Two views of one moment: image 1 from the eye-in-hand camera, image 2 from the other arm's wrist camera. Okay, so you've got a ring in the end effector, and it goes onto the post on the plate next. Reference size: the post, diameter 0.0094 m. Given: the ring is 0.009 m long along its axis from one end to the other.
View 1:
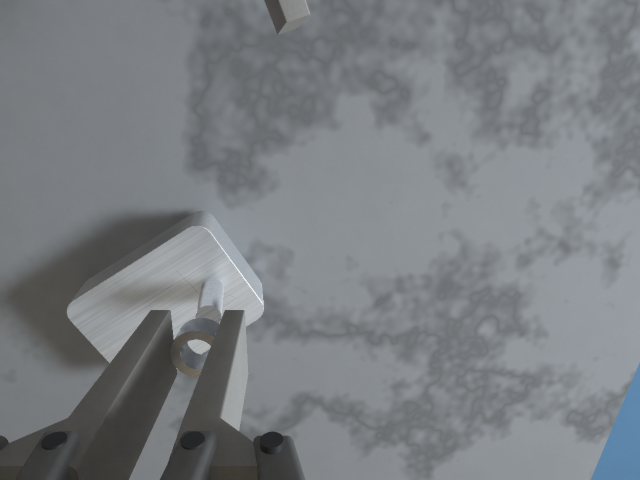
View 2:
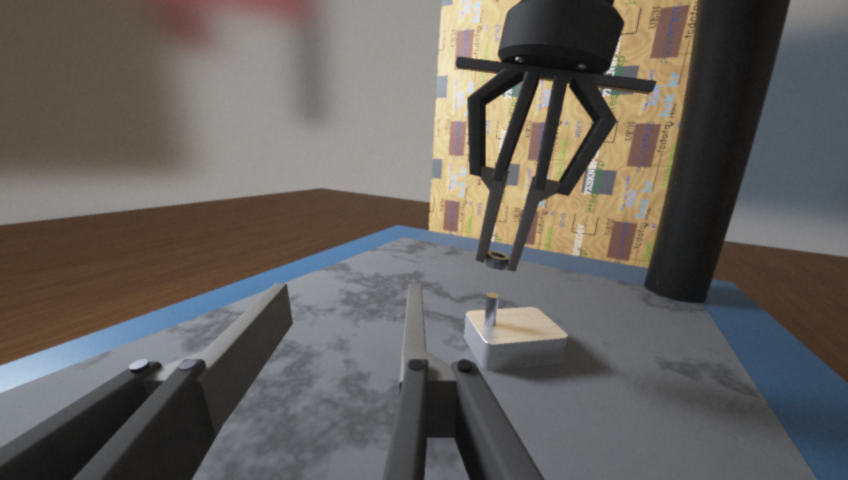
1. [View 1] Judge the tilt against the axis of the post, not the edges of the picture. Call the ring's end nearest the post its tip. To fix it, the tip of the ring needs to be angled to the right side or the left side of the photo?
It needs to be angled to the left side.
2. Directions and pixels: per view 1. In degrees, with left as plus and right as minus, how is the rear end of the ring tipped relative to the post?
+7.6°
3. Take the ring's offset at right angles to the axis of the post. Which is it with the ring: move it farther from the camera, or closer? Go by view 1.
Move it farther from the camera, 5.0 mm.
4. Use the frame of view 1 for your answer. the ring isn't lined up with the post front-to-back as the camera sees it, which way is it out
forward, toward the camera
